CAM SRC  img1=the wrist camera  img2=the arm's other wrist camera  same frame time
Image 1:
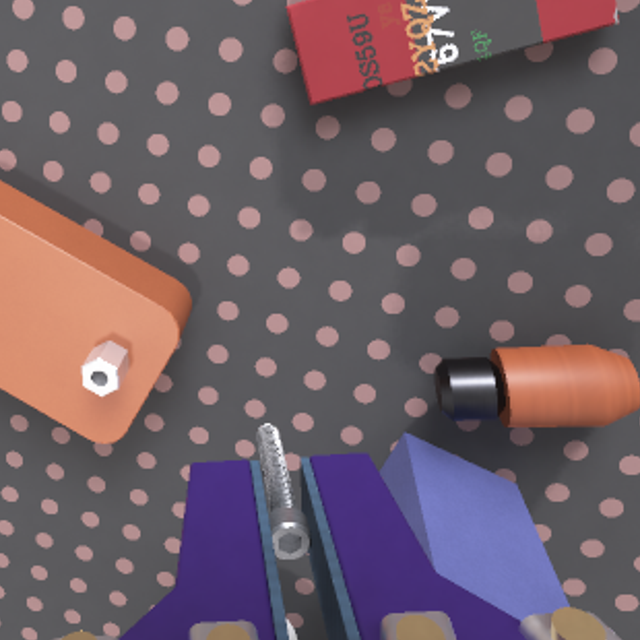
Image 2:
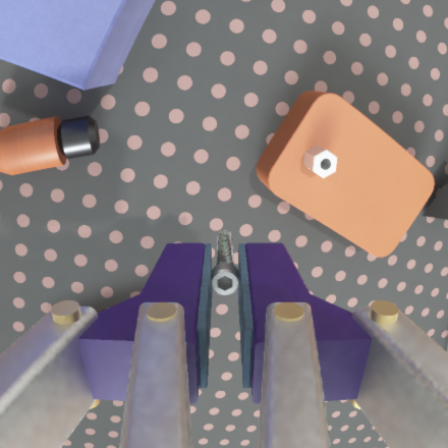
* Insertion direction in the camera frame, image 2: [-0.18, -0.42, 0.89]
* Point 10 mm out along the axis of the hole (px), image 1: x=86, y=401
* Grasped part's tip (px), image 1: x=267, y=433

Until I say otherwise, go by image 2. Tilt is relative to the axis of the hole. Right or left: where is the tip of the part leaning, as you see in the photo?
right
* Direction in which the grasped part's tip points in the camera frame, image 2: [0.00, -0.42, 0.91]
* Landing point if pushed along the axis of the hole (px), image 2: x=206, y=198

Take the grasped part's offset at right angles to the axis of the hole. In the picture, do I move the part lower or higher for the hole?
Move it higher in the picture.

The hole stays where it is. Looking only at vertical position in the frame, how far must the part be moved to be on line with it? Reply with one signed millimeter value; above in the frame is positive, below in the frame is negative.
+10.8 mm

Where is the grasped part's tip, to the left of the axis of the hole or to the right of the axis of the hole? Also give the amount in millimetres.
42.8 mm left

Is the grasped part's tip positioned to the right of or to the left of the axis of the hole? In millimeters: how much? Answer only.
42.8 mm left
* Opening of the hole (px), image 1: x=99, y=378
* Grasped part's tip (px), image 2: x=225, y=236
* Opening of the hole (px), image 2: x=325, y=164
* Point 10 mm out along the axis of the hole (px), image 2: x=337, y=170
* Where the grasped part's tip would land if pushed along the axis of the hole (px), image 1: x=277, y=341
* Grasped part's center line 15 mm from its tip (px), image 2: x=225, y=261

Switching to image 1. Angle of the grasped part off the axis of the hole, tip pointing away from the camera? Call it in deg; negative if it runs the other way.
4

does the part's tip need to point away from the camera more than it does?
no

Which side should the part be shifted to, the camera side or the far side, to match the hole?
The far side, 26.3 mm.
